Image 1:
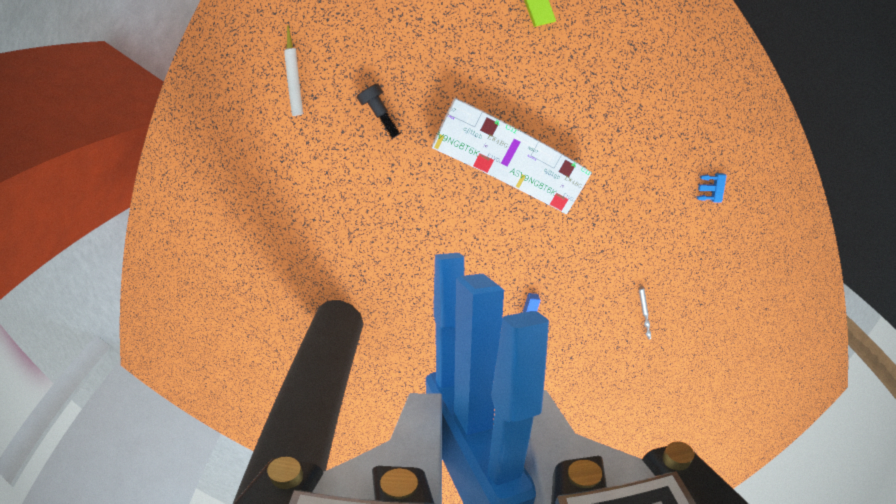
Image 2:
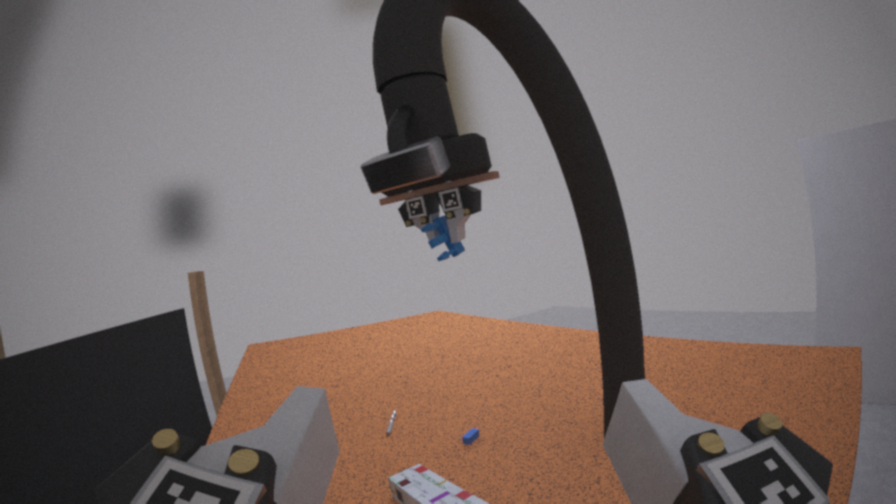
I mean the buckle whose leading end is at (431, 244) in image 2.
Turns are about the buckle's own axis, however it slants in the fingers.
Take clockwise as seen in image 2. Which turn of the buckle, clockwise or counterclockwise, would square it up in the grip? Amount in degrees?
18.3° clockwise
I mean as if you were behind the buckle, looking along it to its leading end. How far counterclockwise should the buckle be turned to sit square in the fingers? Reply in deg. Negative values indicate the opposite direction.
18.3
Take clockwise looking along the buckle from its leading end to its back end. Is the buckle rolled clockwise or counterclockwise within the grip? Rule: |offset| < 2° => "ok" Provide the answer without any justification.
Counterclockwise
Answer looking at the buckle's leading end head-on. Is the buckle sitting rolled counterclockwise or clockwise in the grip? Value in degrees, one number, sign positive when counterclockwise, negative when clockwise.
18.3
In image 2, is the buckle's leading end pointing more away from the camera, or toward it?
Toward
